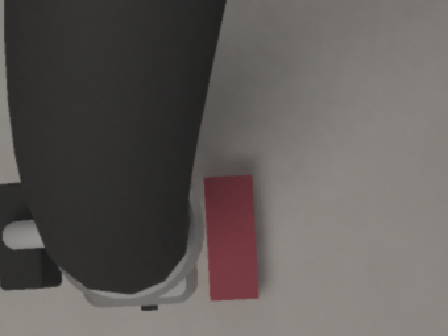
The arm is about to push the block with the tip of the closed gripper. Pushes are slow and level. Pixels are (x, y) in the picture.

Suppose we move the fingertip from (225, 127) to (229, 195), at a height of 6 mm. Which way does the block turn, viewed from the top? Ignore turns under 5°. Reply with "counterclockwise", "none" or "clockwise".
none

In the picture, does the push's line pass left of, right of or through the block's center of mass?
Through it
